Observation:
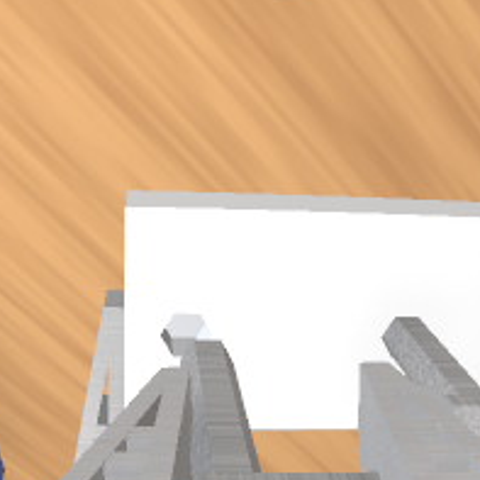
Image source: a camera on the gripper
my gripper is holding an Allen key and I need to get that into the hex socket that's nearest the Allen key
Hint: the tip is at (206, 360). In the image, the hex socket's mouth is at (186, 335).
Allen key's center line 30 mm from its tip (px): (221, 443)
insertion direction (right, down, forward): [-0.11, -0.27, 0.96]
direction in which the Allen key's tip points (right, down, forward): [-0.11, -0.27, 0.96]
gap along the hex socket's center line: 13.6 mm
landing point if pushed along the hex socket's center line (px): (201, 332)
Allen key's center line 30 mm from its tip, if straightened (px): (221, 443)
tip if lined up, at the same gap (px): (190, 363)
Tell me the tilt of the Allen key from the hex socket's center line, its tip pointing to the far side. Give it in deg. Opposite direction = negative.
0.0
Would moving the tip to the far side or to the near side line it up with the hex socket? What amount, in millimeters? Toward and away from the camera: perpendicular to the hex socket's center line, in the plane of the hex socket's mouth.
far side, 0.1 mm
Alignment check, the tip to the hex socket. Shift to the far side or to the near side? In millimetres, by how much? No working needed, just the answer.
far side, 0.1 mm
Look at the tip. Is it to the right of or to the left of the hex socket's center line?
right
